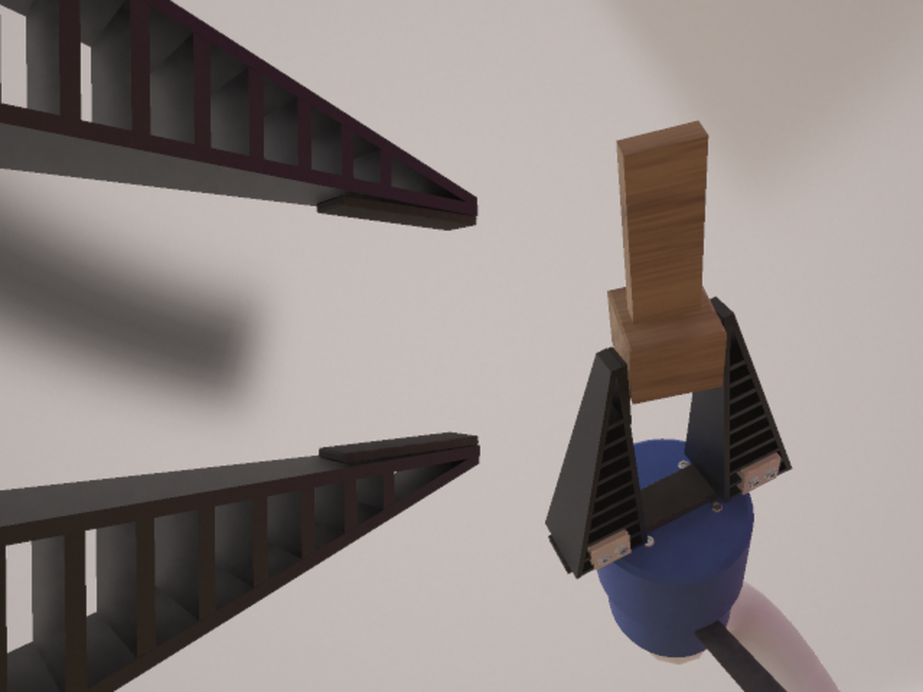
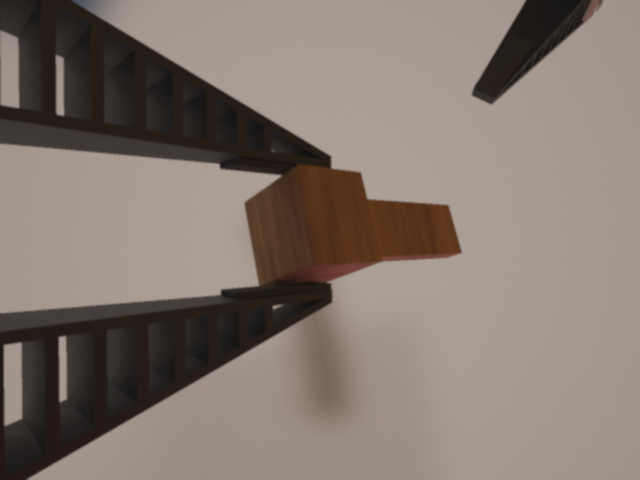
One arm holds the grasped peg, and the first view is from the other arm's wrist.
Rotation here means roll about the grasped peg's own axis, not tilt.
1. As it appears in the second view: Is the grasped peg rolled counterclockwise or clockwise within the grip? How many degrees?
counterclockwise, 17°
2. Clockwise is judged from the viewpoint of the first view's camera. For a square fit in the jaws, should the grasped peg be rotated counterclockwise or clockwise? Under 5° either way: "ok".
counterclockwise
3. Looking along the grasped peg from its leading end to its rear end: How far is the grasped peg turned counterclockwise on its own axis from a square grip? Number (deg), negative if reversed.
-17
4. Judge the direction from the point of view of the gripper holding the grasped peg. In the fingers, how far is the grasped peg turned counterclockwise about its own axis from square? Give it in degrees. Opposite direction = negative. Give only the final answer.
+17
